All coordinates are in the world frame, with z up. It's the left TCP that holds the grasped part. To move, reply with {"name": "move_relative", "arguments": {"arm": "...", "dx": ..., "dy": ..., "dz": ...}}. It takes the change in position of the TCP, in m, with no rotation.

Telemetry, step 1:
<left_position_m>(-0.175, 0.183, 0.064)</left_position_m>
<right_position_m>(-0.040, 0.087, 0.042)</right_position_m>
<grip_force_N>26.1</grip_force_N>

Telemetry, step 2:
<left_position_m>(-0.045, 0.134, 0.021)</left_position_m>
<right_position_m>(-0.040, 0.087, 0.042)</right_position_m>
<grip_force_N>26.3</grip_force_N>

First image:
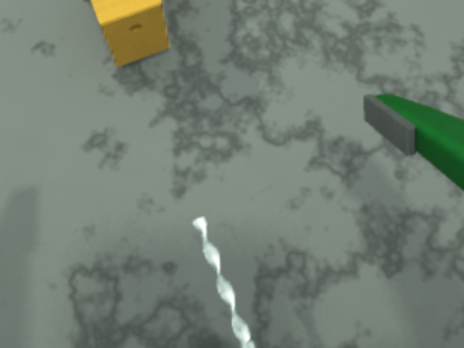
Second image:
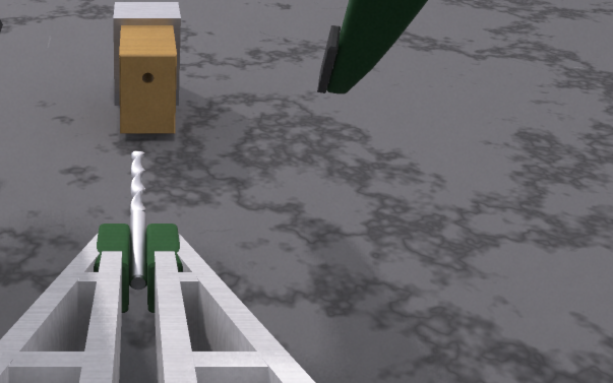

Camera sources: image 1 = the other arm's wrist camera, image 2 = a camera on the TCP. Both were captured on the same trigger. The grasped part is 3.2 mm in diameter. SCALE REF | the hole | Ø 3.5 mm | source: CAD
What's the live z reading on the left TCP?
0.021
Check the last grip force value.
26.3 N
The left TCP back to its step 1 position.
{"name": "move_relative", "arguments": {"arm": "left", "dx": -0.130, "dy": 0.049, "dz": 0.043}}
